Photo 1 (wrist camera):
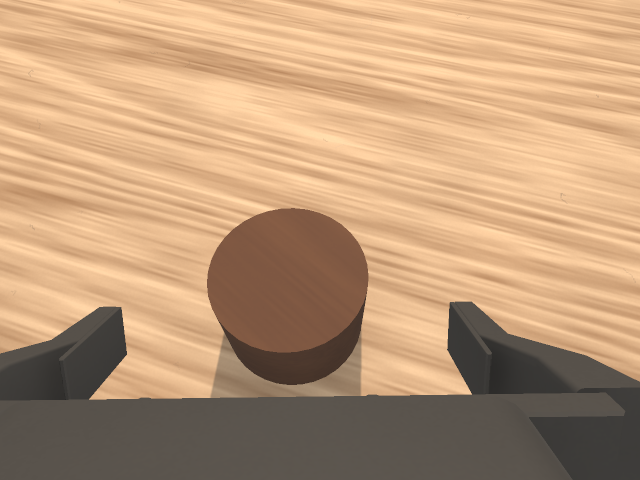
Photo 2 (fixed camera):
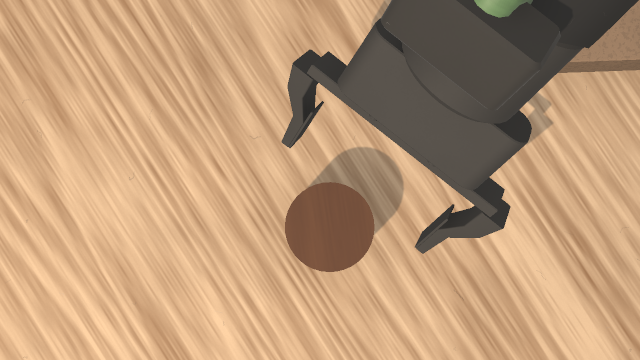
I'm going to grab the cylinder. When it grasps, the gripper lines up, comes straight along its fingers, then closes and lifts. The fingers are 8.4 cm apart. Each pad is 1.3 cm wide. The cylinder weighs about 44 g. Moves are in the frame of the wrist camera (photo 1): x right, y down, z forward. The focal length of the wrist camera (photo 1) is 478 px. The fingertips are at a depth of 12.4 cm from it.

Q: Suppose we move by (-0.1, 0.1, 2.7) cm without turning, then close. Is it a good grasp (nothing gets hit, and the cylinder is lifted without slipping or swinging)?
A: Yes.

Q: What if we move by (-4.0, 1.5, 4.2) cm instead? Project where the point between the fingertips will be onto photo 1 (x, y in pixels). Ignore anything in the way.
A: (179, 347)
